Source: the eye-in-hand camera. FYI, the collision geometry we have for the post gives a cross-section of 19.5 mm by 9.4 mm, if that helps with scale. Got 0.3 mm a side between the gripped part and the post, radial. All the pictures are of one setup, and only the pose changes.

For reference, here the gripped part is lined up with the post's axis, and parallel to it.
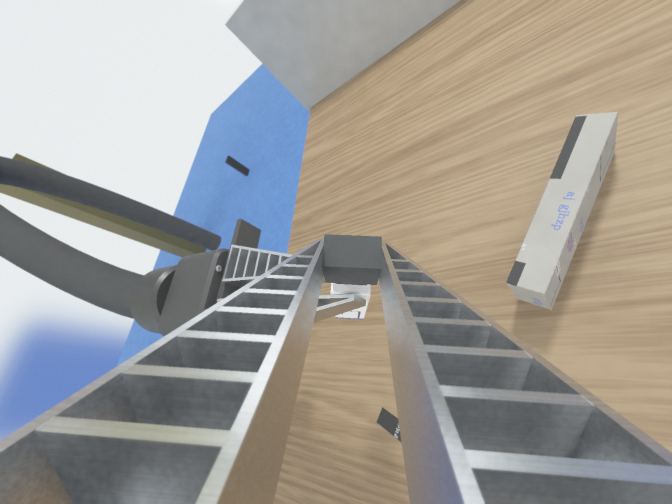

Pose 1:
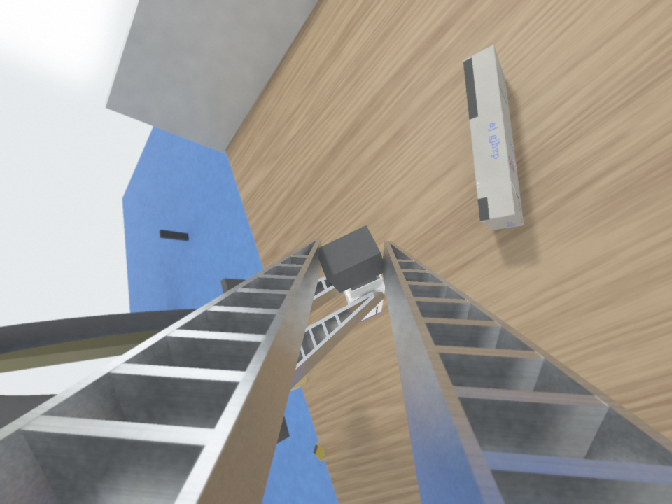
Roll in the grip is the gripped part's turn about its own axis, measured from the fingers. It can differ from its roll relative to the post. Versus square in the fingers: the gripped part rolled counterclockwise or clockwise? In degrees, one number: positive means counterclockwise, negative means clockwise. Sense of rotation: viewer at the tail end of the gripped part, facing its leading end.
25
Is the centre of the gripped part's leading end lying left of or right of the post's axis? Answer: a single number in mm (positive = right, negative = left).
-2.3
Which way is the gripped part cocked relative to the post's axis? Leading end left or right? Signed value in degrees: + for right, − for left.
9
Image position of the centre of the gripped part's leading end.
[357, 269]
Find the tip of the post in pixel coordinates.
[362, 278]

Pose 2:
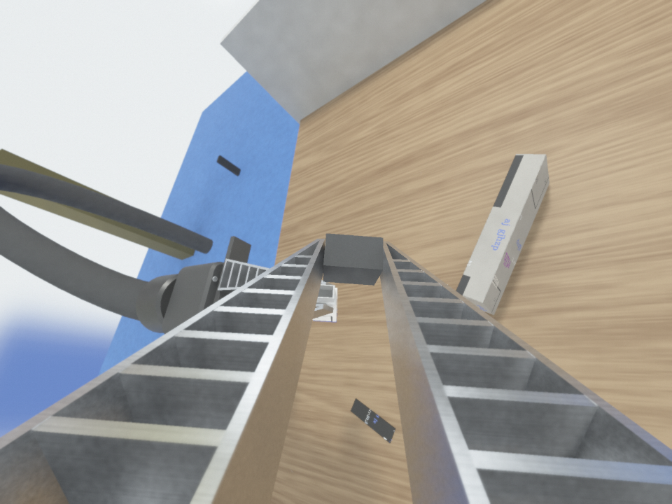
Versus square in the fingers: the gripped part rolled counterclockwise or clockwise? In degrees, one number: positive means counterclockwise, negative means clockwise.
0
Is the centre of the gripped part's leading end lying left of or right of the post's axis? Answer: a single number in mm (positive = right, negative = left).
17.4
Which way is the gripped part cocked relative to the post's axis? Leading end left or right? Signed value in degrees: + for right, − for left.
-3
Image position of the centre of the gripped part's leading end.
[349, 269]
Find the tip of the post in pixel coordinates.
[320, 290]

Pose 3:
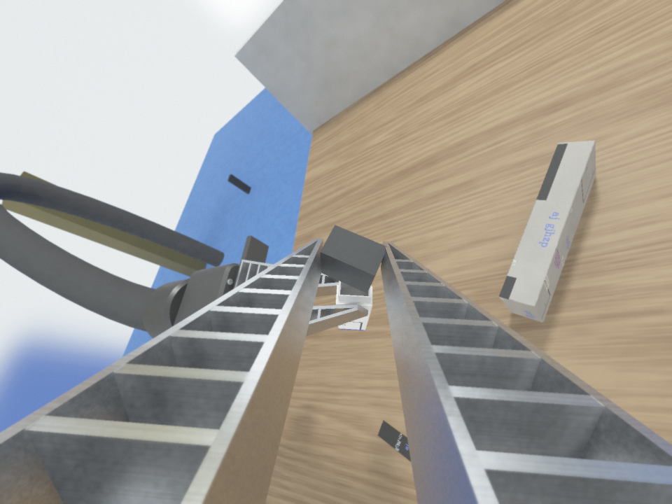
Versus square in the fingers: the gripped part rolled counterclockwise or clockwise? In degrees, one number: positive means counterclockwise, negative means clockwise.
-21
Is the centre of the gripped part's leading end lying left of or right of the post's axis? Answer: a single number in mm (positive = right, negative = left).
-3.4
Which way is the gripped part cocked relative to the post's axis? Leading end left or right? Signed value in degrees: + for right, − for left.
-4
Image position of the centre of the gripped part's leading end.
[349, 270]
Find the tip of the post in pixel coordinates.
[354, 288]

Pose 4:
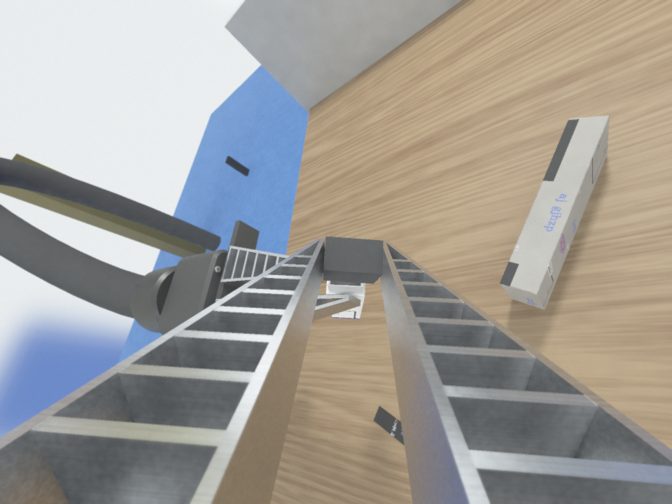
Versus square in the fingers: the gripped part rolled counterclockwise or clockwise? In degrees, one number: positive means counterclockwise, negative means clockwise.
0
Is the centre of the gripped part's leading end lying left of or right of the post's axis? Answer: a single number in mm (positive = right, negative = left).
1.8
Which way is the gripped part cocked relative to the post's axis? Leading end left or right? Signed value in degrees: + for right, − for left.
-5
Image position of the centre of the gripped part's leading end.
[349, 267]
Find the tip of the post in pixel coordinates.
[345, 278]

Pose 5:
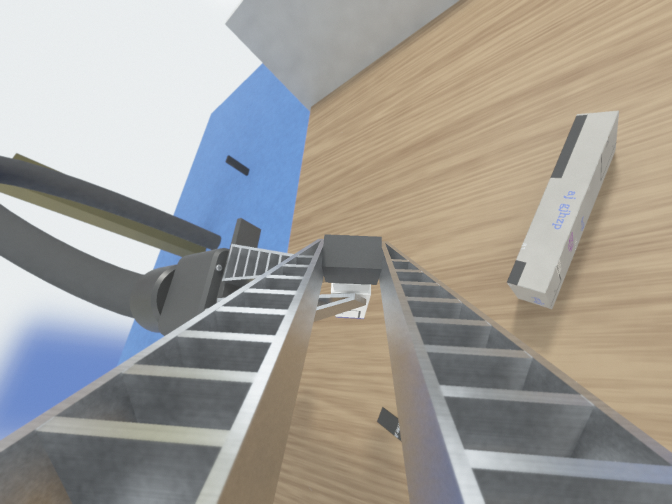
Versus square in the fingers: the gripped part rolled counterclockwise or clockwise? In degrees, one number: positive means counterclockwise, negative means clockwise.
0
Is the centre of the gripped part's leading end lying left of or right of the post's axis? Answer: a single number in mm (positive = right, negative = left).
-0.1
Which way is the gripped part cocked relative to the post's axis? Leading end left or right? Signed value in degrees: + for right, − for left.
0
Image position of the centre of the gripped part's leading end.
[351, 269]
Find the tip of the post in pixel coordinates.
[351, 276]

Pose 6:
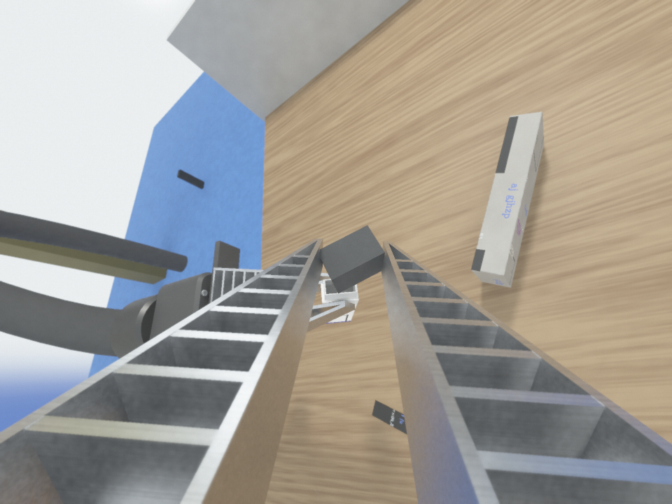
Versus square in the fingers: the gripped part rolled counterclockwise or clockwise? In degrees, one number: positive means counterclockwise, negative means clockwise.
30
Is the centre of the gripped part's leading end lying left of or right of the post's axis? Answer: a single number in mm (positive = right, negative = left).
5.8
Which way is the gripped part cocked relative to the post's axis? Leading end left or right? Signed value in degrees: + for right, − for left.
8
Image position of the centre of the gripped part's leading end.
[353, 269]
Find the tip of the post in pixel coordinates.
[340, 285]

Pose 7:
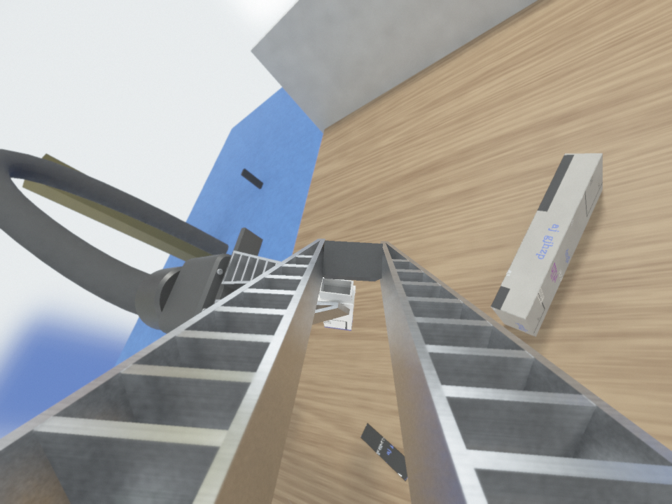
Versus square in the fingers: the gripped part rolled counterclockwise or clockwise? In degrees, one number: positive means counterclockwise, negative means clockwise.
0
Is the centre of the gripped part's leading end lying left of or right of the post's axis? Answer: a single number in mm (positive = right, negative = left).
7.9
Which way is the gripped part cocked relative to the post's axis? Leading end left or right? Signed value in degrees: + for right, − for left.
-1
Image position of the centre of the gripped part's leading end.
[350, 265]
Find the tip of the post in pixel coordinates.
[336, 286]
